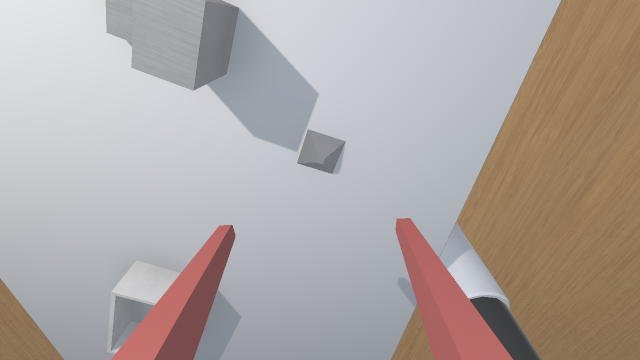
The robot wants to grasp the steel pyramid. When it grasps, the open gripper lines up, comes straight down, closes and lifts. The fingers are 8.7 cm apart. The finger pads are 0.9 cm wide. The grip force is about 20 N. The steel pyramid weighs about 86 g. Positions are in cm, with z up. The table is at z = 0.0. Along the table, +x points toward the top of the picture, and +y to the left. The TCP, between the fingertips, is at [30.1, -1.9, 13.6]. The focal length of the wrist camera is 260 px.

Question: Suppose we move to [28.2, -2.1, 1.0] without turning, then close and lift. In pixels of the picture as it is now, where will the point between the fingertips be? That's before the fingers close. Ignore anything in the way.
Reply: [319, 156]

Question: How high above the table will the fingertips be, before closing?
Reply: 1.0 cm

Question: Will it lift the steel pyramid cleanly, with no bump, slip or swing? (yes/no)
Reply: no

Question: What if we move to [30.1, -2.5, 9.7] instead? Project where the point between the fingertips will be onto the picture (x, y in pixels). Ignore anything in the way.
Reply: [325, 187]

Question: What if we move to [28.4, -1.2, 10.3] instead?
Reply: [305, 213]

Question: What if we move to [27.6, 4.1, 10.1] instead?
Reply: [230, 220]

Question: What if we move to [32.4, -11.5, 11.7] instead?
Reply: [488, 172]

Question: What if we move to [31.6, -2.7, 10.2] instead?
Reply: [328, 171]

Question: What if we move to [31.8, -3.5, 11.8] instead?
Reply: [342, 182]

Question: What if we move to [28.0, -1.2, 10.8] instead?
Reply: [304, 222]

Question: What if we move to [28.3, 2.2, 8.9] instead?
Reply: [259, 202]
